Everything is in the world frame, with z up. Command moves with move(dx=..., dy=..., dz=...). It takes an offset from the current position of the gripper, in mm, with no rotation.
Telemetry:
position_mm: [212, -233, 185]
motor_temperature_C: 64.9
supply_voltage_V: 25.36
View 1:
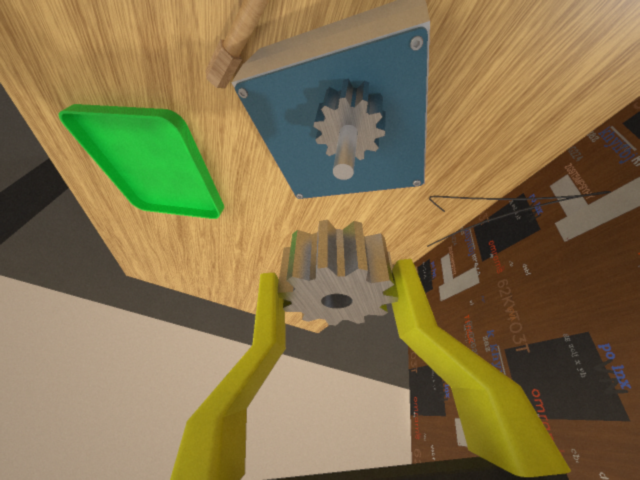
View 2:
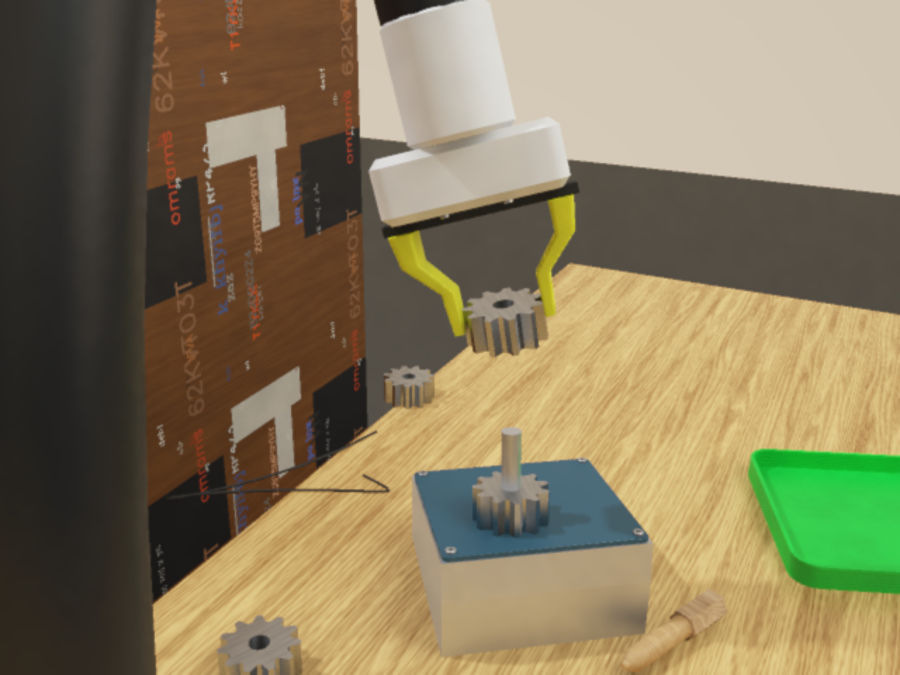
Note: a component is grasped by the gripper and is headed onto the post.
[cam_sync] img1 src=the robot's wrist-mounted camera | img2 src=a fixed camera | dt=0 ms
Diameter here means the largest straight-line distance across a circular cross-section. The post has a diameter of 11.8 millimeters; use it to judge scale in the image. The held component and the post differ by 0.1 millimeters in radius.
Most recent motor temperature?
64.9 C
